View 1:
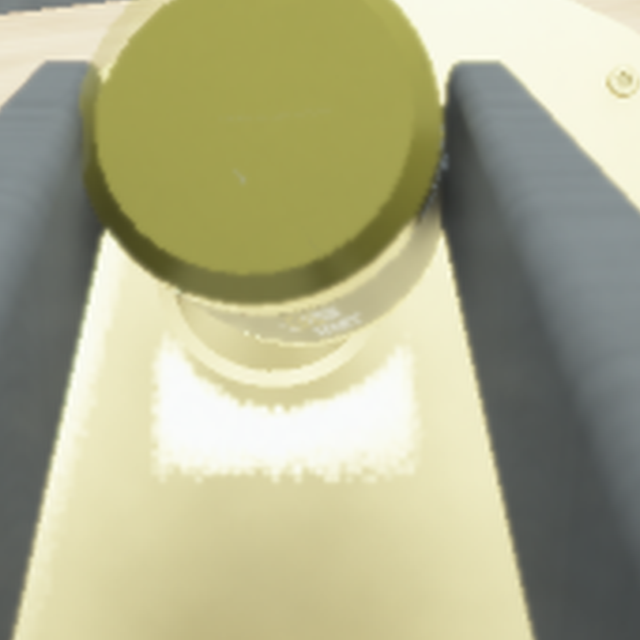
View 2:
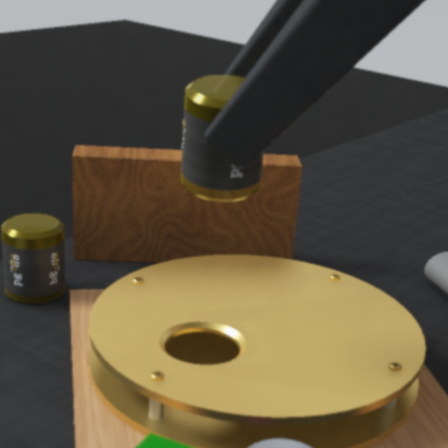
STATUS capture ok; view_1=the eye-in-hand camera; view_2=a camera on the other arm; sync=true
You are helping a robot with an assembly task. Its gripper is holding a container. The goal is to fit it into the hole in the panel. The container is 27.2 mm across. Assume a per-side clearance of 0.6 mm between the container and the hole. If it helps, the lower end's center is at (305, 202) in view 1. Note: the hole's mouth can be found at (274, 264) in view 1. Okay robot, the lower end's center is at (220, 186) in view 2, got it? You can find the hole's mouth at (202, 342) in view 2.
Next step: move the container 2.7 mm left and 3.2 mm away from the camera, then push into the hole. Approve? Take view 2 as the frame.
No. That move goes the wrong way. Tilt the container's upper end 7 degrees away from the camera, pivoting on its lower end. Shift the container 2.7 mm left and 3.2 mm toward the camera. Then push it straight in.
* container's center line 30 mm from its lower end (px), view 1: (262, 128)
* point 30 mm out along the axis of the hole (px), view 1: (274, 226)
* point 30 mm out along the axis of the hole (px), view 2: (207, 268)
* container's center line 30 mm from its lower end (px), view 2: (226, 102)
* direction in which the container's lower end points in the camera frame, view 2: [-0.07, 0.83, 0.56]
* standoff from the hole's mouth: 59.9 mm
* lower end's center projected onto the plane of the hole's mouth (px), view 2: (210, 338)
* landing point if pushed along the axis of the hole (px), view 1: (296, 285)
